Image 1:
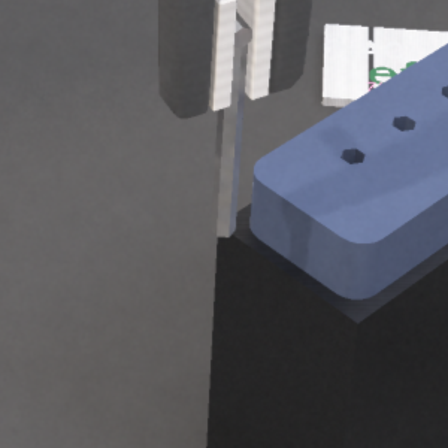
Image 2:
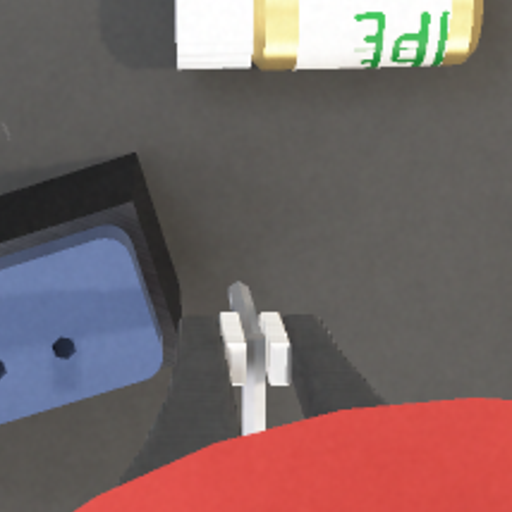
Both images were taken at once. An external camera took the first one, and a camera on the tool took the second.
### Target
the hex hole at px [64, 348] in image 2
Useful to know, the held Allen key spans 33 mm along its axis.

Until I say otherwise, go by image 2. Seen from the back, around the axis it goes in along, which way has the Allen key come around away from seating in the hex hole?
Clockwise
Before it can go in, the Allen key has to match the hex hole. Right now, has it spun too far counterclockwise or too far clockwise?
clockwise
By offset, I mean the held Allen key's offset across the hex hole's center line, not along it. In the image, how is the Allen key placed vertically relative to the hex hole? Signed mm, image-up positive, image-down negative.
+9.1 mm
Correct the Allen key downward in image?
Yes
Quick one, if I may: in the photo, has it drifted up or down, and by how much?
Up, 9.1 mm
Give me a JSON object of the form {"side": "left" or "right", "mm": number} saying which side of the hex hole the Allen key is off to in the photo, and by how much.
{"side": "right", "mm": 24.5}
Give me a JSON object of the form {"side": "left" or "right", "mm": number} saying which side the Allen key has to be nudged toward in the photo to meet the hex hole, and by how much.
{"side": "left", "mm": 24.5}
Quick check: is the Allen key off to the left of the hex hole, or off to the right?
It's off to the right.
